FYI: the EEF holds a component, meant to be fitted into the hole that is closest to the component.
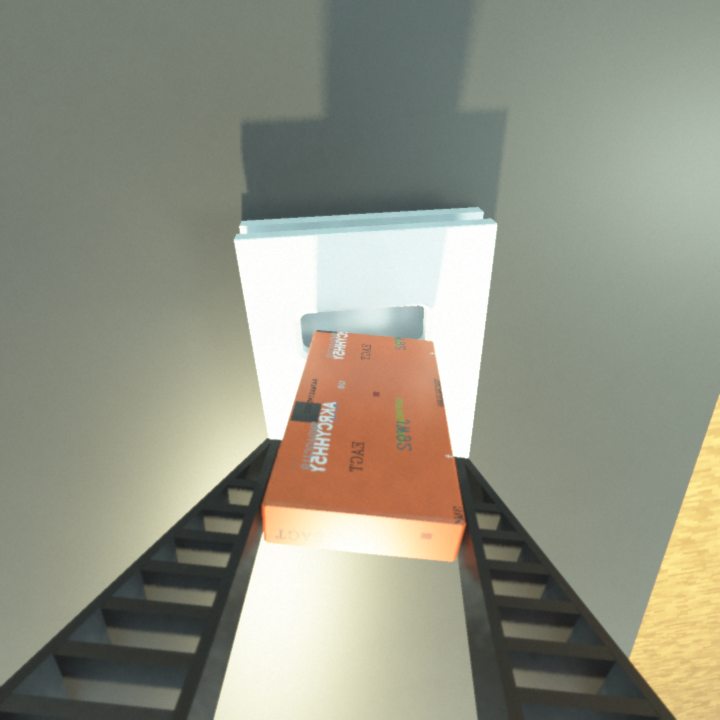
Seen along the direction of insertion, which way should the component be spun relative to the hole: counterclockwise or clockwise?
It should be spun counterclockwise.

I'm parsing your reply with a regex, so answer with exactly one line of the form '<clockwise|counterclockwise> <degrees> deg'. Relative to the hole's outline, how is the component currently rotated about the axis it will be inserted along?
clockwise 6 deg

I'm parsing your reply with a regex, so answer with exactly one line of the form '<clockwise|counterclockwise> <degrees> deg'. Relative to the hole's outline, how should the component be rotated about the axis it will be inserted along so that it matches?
counterclockwise 6 deg

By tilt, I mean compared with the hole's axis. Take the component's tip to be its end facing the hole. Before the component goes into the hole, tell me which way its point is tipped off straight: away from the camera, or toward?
Away

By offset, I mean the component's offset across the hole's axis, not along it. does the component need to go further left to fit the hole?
yes

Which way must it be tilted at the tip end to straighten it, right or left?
left

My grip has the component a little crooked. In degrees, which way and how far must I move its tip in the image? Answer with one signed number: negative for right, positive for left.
8°

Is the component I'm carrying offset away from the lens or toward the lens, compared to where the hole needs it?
It's offset away from the lens.
